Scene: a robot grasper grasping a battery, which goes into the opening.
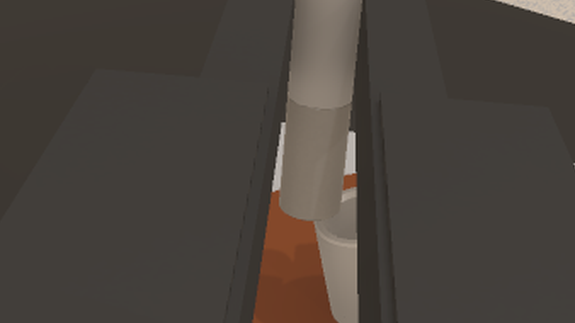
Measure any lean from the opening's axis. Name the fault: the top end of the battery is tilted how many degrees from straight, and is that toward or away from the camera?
7 degrees away from the camera
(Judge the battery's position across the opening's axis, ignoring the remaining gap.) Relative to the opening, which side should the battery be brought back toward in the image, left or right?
Right
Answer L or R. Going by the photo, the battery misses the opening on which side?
L
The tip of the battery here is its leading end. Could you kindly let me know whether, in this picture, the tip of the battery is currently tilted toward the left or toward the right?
The tip is tilted toward the left.
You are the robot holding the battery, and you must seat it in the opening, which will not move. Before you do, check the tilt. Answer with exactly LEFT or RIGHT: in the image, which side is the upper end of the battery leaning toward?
RIGHT
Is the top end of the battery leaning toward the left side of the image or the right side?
Right side
